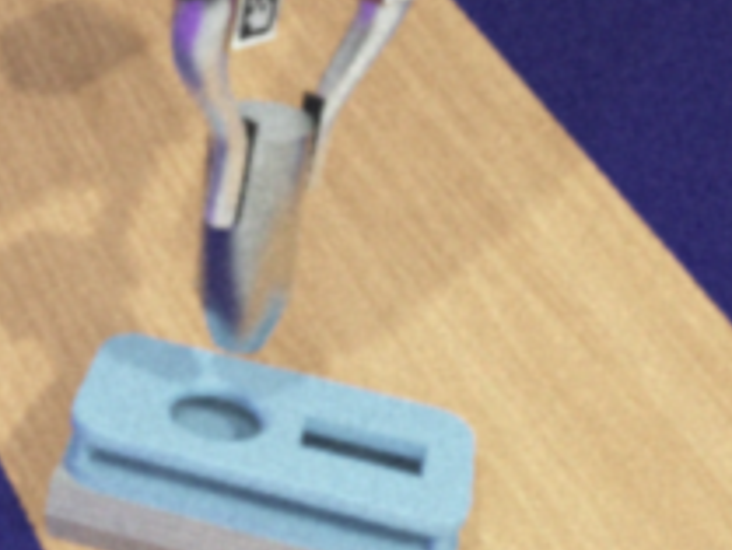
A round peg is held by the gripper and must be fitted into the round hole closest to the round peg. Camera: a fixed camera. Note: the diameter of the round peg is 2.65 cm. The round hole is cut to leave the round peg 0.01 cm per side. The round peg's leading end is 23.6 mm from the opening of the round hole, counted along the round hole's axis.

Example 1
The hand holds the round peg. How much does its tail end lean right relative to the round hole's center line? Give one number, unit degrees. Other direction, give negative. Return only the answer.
-5
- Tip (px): (238, 340)
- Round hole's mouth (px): (216, 408)
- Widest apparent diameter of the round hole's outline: 97 px
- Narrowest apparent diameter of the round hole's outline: 54 px
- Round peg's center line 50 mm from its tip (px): (255, 170)
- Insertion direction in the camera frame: [-0.10, 0.87, 0.48]
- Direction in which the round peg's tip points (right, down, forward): [-0.03, 0.90, 0.44]
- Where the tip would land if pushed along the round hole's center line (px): (223, 412)
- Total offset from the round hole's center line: 2 mm
